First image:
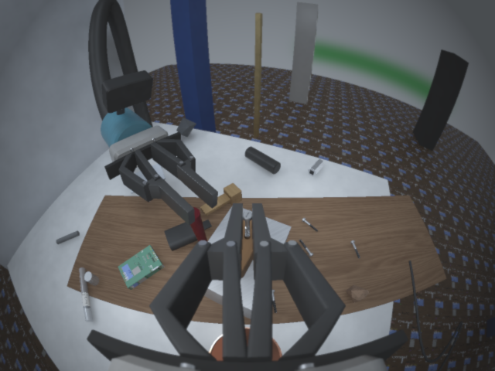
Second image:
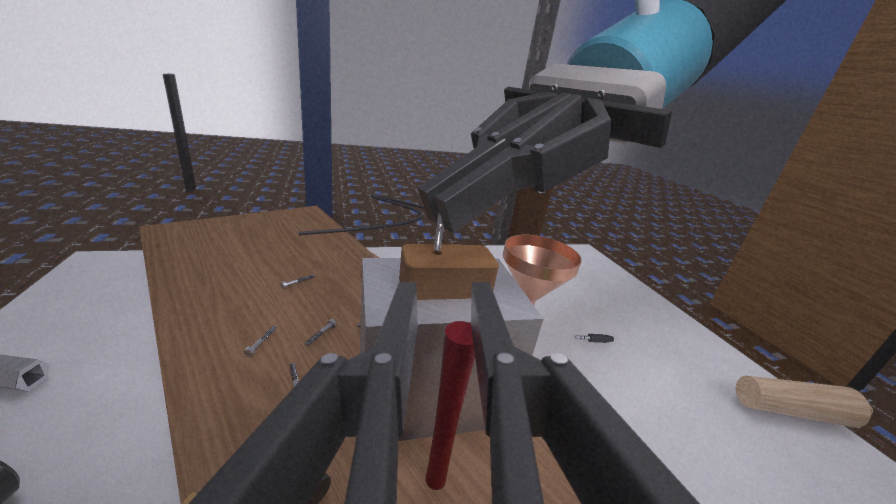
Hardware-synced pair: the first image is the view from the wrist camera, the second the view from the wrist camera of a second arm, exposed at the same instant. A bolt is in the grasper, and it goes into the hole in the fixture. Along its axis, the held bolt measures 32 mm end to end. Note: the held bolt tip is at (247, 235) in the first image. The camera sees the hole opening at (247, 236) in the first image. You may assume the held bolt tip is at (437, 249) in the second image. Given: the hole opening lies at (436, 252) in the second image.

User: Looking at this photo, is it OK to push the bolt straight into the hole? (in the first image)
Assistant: Yes. It's lined up and straight, so push it straight in.
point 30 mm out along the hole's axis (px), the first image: (247, 217)
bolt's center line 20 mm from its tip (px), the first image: (247, 223)
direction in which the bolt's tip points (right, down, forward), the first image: [0.00, 0.69, 0.72]
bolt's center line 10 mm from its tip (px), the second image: (439, 233)
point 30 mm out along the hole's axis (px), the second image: (443, 203)
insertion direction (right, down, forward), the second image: [-0.12, 0.89, 0.44]
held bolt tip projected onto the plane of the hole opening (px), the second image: (436, 252)
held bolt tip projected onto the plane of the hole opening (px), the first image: (247, 236)
